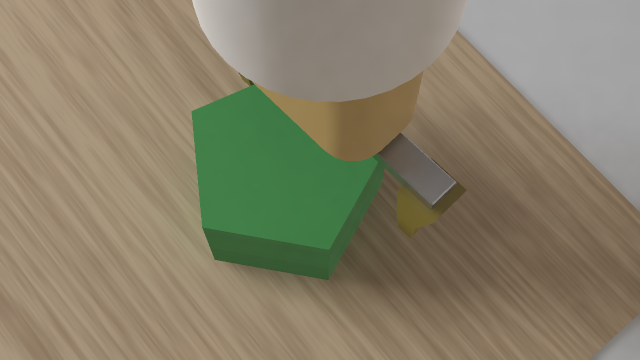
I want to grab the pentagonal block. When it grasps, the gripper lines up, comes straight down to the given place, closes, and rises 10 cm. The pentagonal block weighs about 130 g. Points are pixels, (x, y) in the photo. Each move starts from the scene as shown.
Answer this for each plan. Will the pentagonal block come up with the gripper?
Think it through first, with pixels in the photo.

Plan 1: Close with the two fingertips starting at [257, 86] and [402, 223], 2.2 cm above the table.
Way in: clear.
The fingers overlap it by 2.0 cm from their tips.
Width at the pads: 5.6 cm
Once gripped, the pads press on it about 20° from head-on.
Weight: about 130 g
Center of mass: [284, 177], 1.9 cm horizontally from the middle of where it's gripped
The pads can hold that.
Answer: Yes.

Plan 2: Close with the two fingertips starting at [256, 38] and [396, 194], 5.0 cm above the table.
Way in: clear.
Between the pads: nothing. They close 0.8 cm short of it.
Answer: No.
